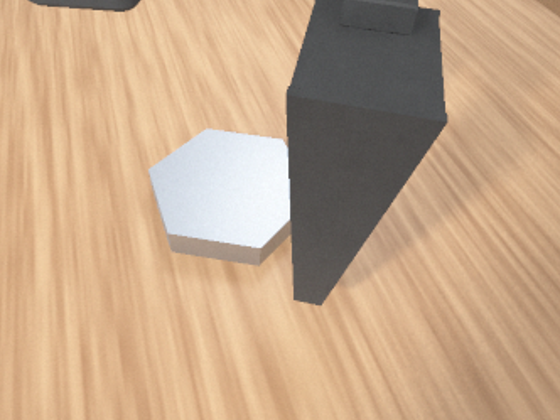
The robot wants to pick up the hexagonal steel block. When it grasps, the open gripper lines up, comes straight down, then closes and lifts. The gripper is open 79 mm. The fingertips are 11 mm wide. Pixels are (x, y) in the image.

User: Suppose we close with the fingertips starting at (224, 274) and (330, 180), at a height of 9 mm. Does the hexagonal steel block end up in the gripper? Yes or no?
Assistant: No
